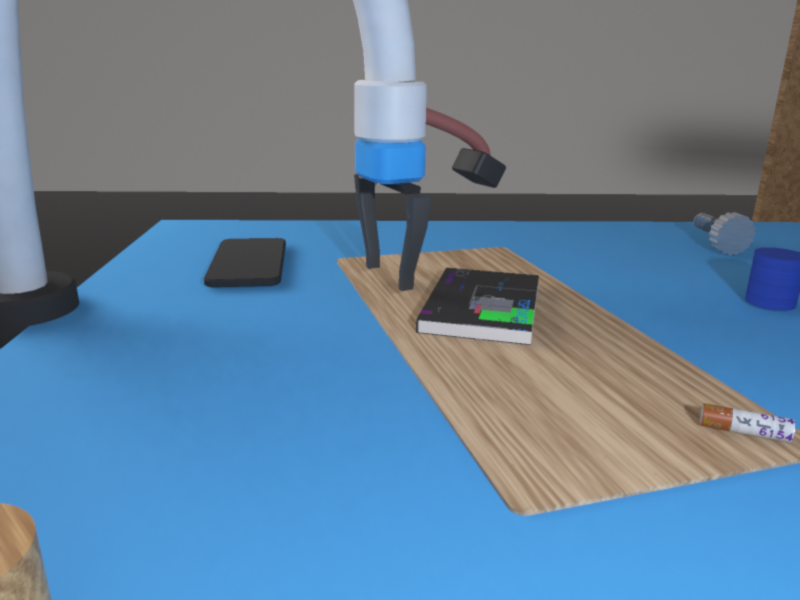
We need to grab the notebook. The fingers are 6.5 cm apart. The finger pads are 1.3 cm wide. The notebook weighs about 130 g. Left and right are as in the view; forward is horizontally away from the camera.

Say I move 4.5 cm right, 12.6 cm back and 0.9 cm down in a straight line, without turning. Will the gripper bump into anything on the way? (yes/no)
yes
